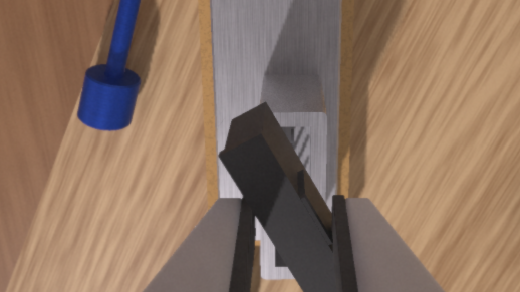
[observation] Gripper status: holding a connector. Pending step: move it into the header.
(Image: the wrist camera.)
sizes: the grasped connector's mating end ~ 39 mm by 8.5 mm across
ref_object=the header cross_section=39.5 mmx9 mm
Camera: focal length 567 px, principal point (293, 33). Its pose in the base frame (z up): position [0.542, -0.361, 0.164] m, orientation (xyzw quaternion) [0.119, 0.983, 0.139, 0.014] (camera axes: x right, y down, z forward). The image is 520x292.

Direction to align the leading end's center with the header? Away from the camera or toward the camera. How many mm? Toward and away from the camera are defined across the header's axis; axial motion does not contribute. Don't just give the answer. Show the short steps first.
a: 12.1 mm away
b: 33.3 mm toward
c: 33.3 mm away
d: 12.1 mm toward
Leading end at (292, 182), header at (292, 199)
Gap along the axis ≈ 12.3 mm
Pushed straight in, it lands at (292, 156)
Its miss has a component of 43.7 px toward the camera
Scale that way ≈ 3.62 px/mm
Offset = 43.7 / 3.62 = 12.1 mm
Final answer: a
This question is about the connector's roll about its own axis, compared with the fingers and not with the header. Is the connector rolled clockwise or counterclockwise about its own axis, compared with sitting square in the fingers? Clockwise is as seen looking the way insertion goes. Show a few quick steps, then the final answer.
Across its leading end, its midline runs from (275, 191) to (309, 174)
Square in the fingers, that would run from (273, 182) to (311, 182)
So it's rolled about 29° counterclockwise
Final answer: Counterclockwise
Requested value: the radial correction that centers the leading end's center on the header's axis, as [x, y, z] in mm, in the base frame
[2.8, 11.7, 0.0]
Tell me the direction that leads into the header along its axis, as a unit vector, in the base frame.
[0.00, 0.00, -1.00]
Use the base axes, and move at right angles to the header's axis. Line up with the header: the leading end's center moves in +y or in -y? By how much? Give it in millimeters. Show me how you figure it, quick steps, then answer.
Move right ≈ 0.0 mm, along [-0.97, 0.23, 0.00]
Move away from the camera ≈ 12.1 mm, along [0.23, 0.97, 0.00]
y: 0.0 × 0.23 + 12.1 × 0.97 = 11.7 mm
Final answer: 11.7 mm +y
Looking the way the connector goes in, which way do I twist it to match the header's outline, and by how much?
Clockwise, 29°
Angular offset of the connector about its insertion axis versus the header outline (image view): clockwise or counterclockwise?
counterclockwise
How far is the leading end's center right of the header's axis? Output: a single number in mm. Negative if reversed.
0.0
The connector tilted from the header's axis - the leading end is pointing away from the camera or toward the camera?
Away
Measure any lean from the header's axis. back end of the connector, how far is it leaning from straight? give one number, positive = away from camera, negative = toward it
-4°
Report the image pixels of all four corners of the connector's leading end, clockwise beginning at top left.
(231, 119), (265, 101), (349, 242), (317, 259)
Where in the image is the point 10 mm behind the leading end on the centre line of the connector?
(292, 205)
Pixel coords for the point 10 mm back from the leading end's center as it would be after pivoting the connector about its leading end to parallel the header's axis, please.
(292, 208)
